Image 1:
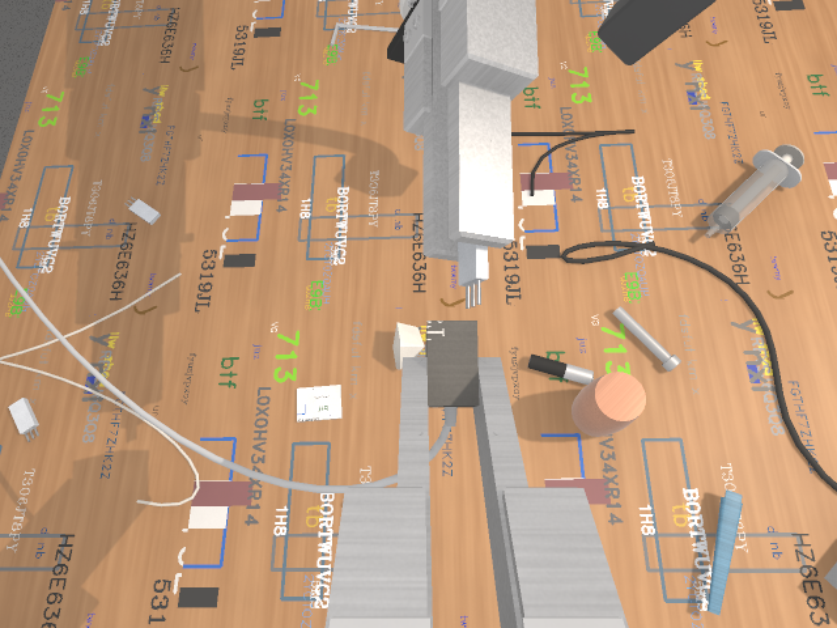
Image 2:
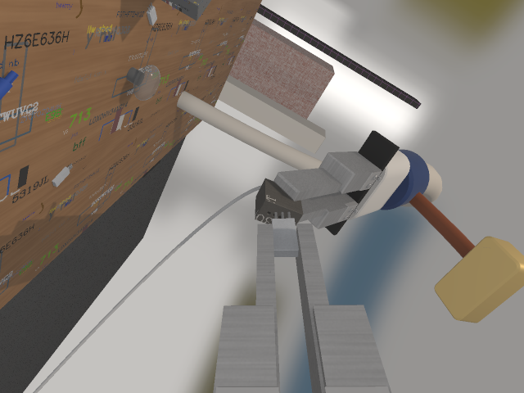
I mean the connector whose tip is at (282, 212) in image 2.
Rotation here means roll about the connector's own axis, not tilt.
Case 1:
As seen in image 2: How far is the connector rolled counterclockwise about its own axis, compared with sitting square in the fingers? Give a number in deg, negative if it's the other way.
0.0
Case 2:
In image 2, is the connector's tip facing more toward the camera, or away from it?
away
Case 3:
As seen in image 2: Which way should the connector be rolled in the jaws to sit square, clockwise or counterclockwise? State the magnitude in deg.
0.0°
